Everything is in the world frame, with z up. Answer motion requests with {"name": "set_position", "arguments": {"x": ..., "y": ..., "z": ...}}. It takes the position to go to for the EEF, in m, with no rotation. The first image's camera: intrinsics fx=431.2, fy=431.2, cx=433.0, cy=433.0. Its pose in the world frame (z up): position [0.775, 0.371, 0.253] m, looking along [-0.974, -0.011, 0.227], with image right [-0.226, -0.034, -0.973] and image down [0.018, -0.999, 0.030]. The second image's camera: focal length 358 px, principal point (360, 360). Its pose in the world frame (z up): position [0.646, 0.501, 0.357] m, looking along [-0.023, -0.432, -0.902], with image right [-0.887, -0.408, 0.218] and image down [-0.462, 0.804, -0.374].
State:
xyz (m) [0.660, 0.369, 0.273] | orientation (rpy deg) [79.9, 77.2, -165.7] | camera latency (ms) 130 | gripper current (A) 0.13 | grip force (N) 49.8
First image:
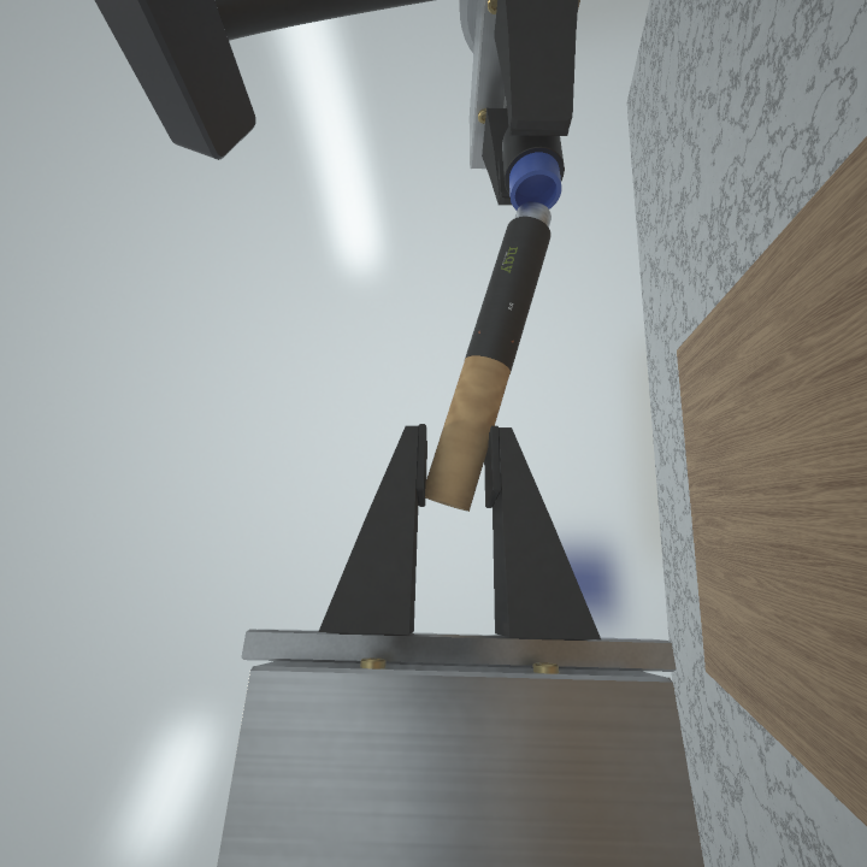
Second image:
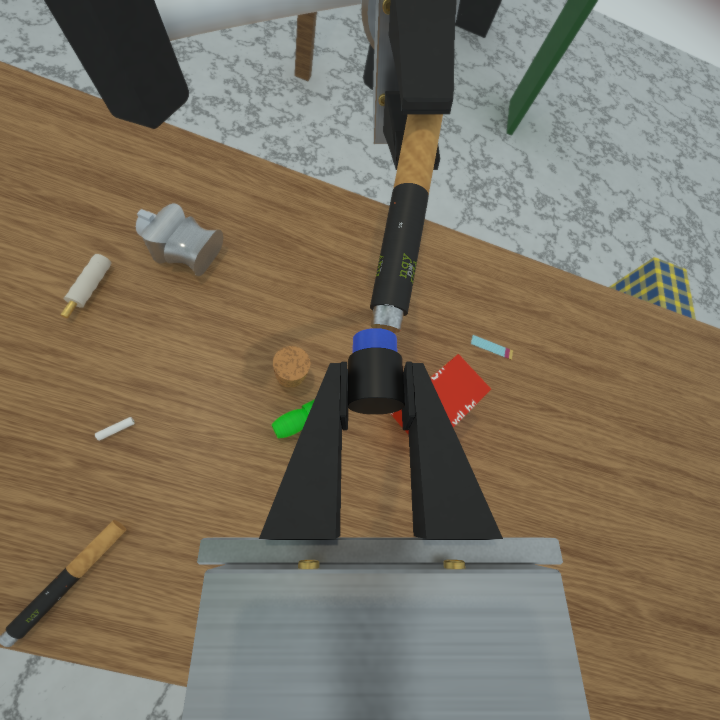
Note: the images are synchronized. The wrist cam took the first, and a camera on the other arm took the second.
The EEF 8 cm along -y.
{"name": "set_position", "arguments": {"x": 0.660, "y": 0.289, "z": 0.273}}
